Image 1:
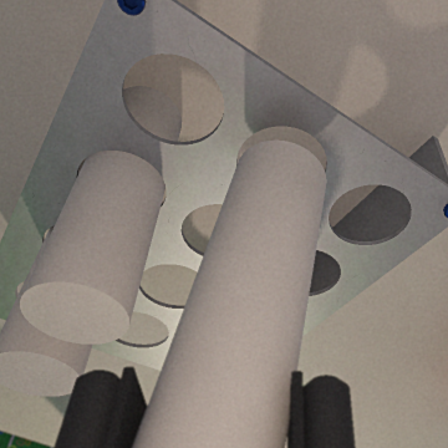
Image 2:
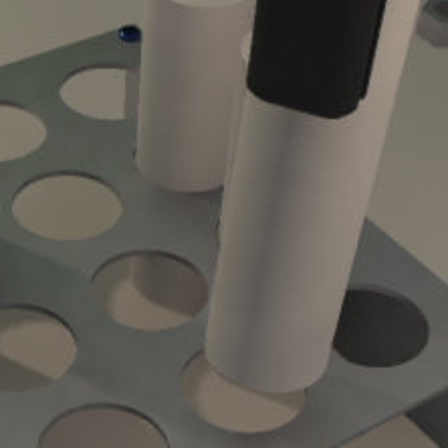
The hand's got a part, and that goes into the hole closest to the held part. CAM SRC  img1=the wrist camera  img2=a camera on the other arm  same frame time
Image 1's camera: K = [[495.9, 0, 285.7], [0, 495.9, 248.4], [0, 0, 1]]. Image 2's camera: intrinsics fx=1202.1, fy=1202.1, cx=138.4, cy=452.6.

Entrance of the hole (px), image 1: (281, 165)
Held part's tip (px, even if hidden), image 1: (281, 177)
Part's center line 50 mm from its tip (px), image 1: (247, 308)
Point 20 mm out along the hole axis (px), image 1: (281, 206)
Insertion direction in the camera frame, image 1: [0.00, -0.72, 0.69]
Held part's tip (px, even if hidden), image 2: (264, 356)
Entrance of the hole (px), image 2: (243, 384)
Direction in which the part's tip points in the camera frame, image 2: [-0.10, 0.74, 0.66]
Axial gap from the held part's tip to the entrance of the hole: 11 mm
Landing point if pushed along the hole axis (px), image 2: (258, 389)
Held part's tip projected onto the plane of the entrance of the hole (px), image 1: (281, 156)

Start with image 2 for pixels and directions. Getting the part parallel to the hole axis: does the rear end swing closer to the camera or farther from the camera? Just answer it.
Closer

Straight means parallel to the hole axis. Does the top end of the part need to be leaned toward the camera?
Yes

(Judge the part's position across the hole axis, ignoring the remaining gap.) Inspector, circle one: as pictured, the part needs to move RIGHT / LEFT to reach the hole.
Left

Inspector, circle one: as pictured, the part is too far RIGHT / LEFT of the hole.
Right

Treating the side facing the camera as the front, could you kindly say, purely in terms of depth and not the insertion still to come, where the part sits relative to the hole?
In front of it

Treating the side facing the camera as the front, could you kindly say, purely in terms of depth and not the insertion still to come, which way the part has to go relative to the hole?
Toward the back

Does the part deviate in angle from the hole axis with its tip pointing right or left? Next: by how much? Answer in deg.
Left, 2 deg
